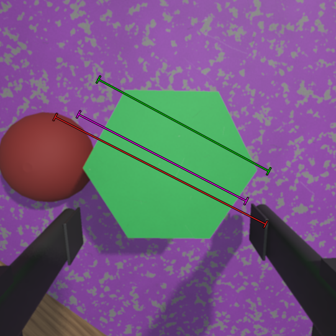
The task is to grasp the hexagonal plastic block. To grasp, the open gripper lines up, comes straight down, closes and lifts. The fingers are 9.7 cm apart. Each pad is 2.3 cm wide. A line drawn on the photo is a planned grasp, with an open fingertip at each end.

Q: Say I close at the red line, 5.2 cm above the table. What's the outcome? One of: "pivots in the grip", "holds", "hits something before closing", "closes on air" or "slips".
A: closes on air
